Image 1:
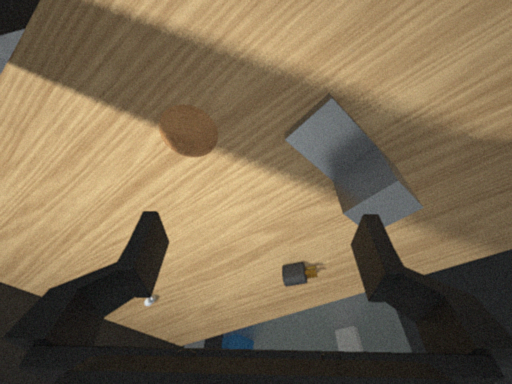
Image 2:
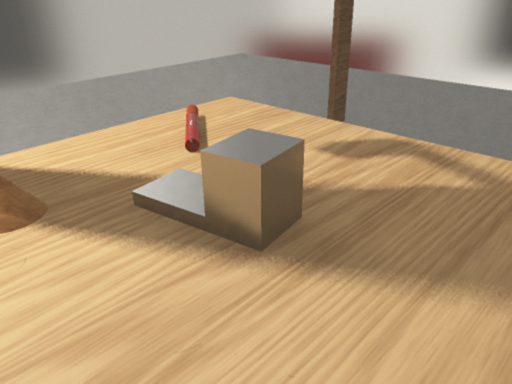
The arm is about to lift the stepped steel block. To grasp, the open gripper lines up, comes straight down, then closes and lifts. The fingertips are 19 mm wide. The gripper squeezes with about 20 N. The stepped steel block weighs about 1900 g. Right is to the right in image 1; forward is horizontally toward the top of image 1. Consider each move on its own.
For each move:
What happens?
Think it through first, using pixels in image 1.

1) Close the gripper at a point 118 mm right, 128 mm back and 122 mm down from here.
Open fingertips: (325, 219) and (401, 220)
Their height above the table: 44 mm
Way in: clear.
The fingers overlap it by 21 mm from their tips.
They meet a corner or a slope.
That's too steep for friction to hold.
Answer: It slips out as the fingers close.

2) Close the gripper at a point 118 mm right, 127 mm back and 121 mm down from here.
Open fingertips: (325, 219) and (402, 220)
Their height above the table: 45 mm
Way in: clear.
The fingers overlap it by 20 mm from their tips.
They meet a corner or a slope.
That's too steep for friction to hold.
Answer: It slips out as the fingers close.
